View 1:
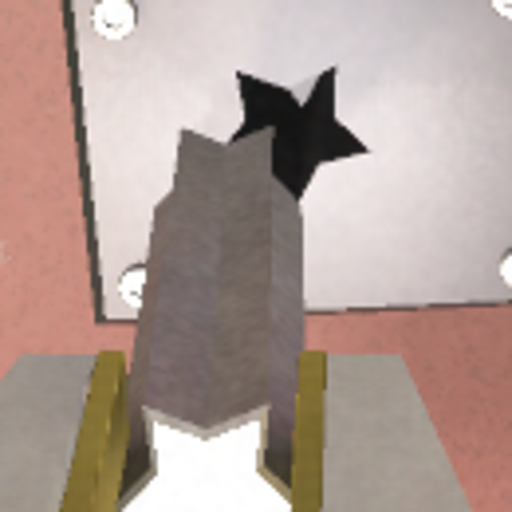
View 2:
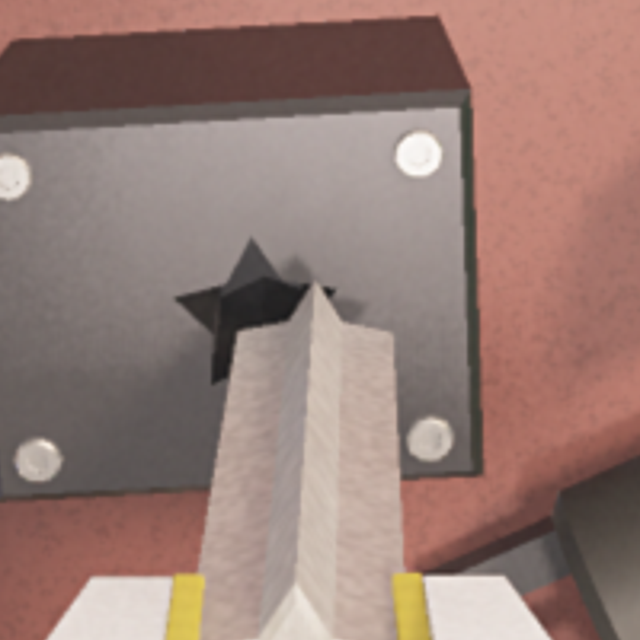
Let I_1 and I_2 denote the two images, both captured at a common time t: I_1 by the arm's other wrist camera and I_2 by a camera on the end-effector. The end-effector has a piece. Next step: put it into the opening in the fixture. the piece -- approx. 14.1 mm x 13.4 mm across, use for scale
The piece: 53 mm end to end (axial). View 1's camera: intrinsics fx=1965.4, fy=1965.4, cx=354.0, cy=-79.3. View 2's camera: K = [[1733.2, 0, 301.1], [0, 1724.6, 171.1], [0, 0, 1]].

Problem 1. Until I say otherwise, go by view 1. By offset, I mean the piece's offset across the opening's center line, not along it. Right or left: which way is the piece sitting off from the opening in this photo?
left
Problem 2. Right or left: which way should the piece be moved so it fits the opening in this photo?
right
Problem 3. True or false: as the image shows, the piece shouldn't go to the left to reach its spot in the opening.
True
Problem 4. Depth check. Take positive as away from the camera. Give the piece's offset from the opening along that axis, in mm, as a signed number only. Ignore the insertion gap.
+1.2
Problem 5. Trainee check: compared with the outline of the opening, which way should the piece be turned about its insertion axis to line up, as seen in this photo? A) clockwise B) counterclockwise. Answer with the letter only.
B
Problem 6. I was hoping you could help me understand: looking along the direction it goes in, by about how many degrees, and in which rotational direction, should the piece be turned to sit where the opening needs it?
3° counterclockwise
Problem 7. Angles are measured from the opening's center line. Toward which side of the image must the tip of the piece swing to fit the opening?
Right
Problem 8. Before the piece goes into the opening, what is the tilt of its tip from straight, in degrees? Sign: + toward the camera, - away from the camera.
-2°
